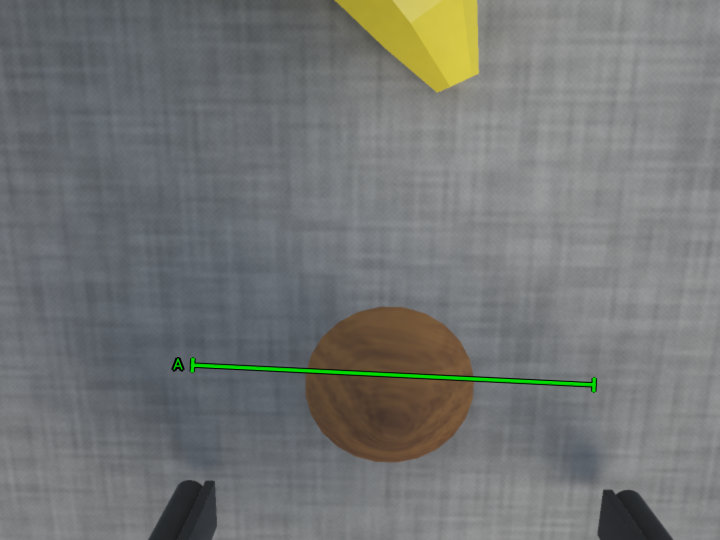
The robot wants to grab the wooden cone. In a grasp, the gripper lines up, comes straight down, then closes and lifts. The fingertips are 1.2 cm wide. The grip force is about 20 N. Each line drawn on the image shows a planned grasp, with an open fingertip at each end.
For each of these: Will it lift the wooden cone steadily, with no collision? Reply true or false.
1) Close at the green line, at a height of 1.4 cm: false
